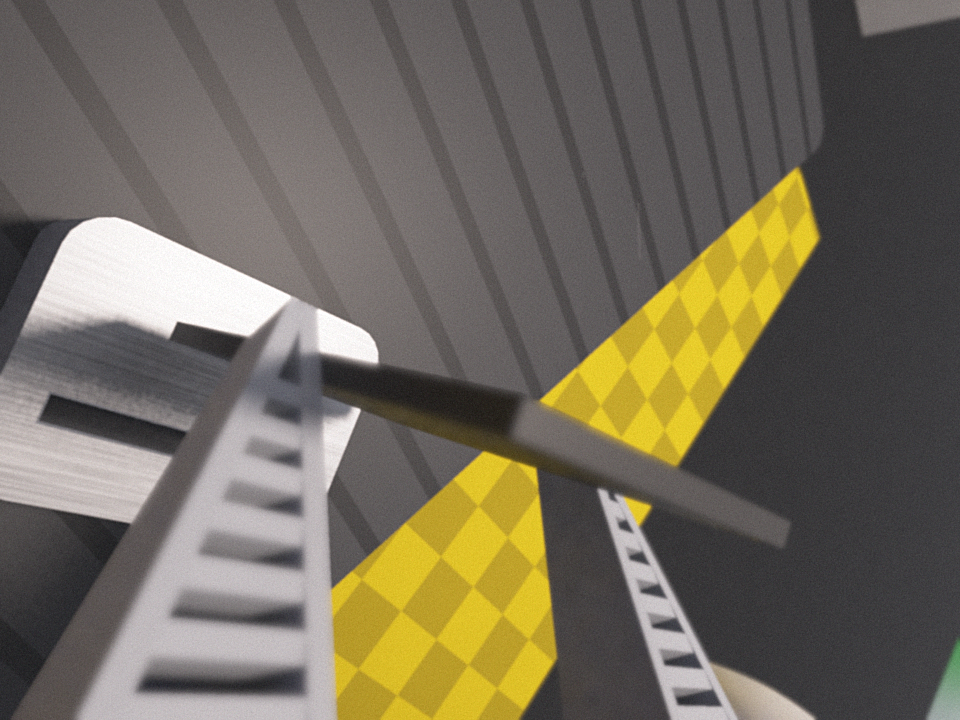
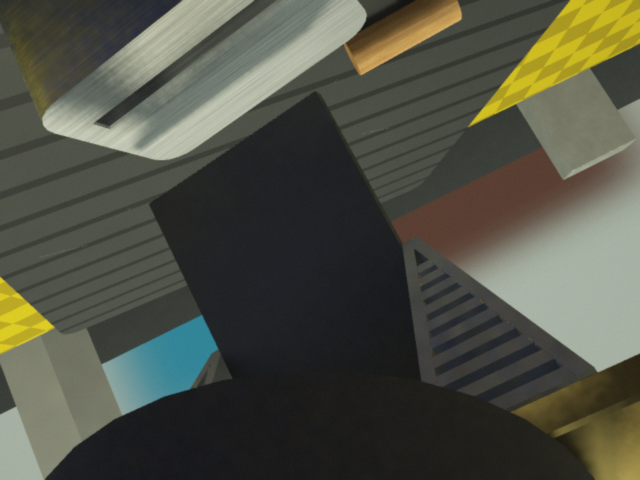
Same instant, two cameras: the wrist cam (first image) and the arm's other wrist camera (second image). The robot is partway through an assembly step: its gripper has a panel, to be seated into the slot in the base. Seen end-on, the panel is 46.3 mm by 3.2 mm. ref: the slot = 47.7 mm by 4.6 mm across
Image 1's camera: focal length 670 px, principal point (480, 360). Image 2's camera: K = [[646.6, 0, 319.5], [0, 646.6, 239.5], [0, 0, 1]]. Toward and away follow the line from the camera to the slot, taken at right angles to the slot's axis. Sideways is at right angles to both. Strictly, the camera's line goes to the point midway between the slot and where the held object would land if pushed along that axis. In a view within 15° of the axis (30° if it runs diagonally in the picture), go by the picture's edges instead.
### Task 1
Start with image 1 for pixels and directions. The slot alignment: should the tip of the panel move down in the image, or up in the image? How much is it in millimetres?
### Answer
19.7 mm down
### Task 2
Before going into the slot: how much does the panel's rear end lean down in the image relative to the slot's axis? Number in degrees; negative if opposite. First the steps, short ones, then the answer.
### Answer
Tip at (301, 378)
50 mm back along its center line: (488, 433)
If it were straight, that would be at (481, 451)
The difference has a component of 19.9 px up in the image
At about 8.35 px/mm, that's 19.9 / 8.35 = 2.4 mm
Its rear end leans asin(2.4 / 50) = 3° that way, so its tip points down in the image
=> -3
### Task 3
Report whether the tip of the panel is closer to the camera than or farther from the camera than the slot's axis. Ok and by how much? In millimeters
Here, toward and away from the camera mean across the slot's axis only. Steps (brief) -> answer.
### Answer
Image 1: tip at (301, 378), slot at (192, 447)
Image 2: tip at (231, 150), slot at (191, 58)
Let g be the gap along the axis, d the offset away from image 1's camera, and s the offset downward in image 1
s ≈ -19.7 mm
In image 1 it looks 5.1 mm out along the axis: 0.38 g + 0.91 d + 0.18 s = 5.1
In image 2 it looks 20.8 mm out along the axis: 0.86 g + 0.08 d - 0.51 s = 20.8
Solving: g = 12.1 mm, d = 4.5 mm
=> 4.5 mm farther
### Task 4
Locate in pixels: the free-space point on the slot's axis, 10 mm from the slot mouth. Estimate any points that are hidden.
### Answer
(210, 462)
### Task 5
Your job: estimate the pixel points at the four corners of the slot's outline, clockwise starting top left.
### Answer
(51, 394), (310, 467), (302, 488), (38, 421)
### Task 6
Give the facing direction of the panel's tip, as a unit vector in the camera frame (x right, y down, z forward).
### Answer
[-0.65, -0.11, 0.75]
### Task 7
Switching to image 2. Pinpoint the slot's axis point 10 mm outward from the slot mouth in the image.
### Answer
(213, 101)
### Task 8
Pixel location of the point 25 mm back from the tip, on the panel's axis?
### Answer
(282, 250)
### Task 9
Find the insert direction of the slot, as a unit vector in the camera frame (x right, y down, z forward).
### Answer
[-0.45, -0.87, 0.21]
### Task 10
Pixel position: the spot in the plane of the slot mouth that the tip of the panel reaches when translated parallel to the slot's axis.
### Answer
(208, 104)
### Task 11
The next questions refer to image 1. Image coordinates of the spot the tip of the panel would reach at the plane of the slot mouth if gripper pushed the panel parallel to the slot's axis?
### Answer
(274, 367)
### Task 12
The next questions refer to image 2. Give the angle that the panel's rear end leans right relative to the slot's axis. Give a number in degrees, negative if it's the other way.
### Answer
+1
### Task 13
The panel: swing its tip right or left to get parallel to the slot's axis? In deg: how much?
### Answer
1° right
